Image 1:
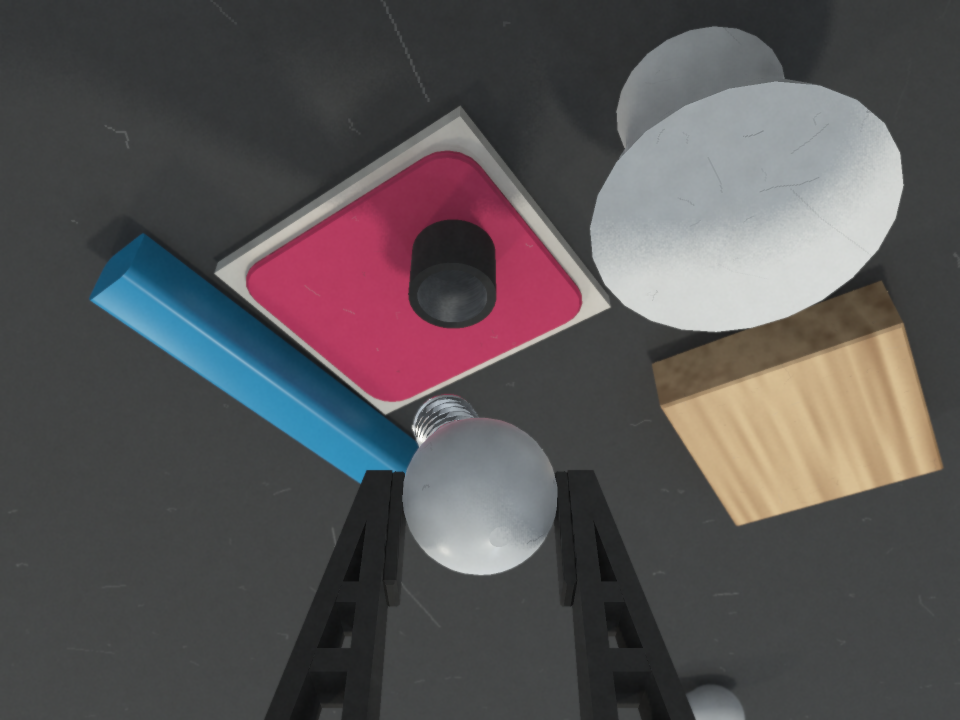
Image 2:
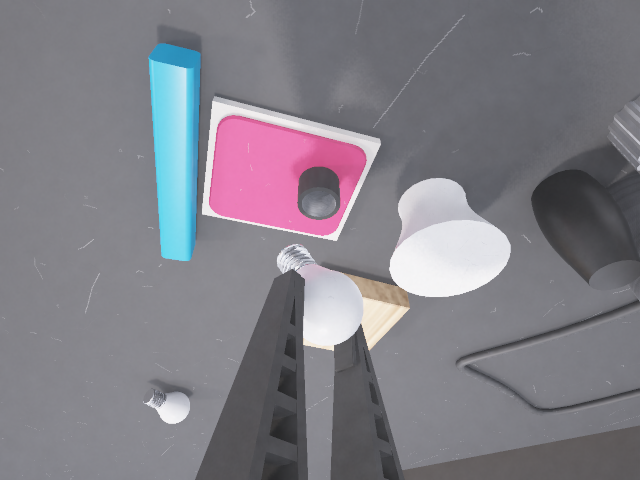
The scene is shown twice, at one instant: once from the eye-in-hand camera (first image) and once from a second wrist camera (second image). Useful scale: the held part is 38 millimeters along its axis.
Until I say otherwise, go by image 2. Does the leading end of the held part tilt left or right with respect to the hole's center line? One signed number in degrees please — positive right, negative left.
-28
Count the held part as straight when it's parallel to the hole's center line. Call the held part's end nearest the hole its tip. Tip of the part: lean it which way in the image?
Right
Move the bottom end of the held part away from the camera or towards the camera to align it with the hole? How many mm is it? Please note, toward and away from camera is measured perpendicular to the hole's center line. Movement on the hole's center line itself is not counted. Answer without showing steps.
7.0 mm towards
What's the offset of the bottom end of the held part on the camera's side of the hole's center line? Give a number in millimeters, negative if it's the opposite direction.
-7.0
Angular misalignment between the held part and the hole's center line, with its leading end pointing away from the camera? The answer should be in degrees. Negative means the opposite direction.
6
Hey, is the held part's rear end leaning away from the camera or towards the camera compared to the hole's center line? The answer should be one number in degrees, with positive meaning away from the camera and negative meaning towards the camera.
-6
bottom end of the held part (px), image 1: [444, 422]
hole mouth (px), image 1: [452, 296]
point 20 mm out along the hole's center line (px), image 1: [449, 374]
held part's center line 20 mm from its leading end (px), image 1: [470, 475]
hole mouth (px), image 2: [318, 204]
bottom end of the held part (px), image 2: [291, 256]
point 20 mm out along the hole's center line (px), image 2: [318, 242]
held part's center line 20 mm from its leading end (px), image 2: [317, 293]
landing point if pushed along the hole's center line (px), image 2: [293, 216]
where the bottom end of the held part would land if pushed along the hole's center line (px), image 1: [447, 341]
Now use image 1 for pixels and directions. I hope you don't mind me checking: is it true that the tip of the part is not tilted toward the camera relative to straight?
Yes
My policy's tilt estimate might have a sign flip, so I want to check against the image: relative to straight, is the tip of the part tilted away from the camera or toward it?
The tip is tilted away from the camera.
